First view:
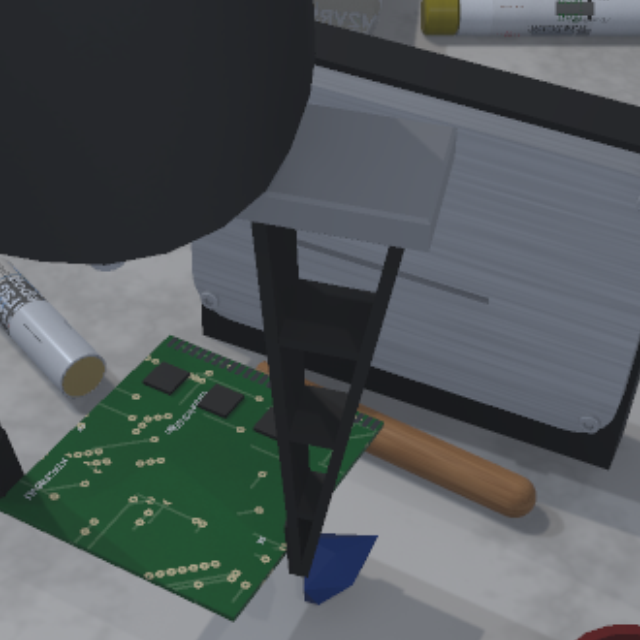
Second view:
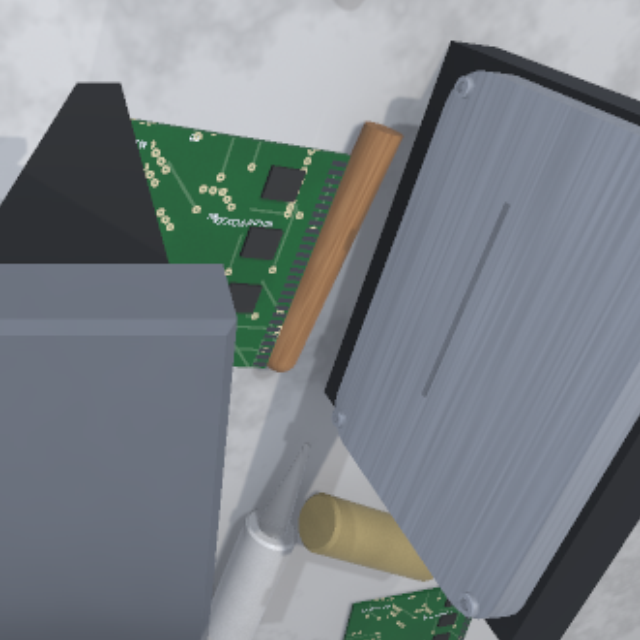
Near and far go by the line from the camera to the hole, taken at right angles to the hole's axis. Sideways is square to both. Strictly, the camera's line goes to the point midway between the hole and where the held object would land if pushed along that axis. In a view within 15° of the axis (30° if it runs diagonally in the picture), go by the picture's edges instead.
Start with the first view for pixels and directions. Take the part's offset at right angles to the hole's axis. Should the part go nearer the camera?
Yes

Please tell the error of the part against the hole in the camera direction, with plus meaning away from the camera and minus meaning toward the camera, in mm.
+4.4 mm

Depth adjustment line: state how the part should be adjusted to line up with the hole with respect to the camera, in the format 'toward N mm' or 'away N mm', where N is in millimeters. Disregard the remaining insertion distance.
toward 4.4 mm

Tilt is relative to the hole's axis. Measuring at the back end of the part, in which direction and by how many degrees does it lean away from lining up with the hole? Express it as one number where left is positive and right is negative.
+6°

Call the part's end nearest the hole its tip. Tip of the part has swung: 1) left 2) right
2

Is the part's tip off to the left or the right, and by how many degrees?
The right, 6°

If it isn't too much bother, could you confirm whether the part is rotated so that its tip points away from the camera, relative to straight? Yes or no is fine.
Yes

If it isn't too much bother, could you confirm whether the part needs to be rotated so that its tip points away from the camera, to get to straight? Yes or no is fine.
No

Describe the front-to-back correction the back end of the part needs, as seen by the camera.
Leaning away from the camera

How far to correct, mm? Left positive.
-6.5 mm

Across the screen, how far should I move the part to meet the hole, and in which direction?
6.5 mm to the right

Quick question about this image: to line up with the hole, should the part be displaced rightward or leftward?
It should be displaced rightward.
